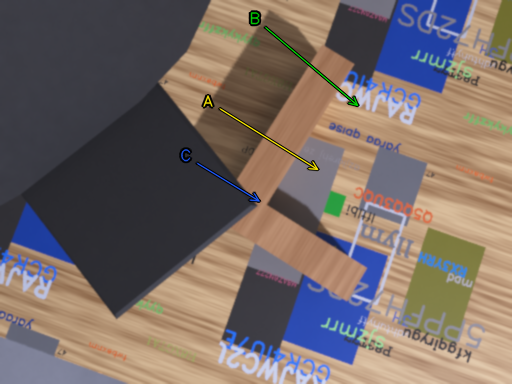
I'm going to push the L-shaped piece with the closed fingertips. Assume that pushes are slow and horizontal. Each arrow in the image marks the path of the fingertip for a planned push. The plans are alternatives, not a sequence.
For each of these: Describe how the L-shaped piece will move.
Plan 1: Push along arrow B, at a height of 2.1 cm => It slides, and turns clockwise by about 25° (seen from above).
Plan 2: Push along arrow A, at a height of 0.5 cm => It slides, and turns clockwise by about 30° (seen from above).
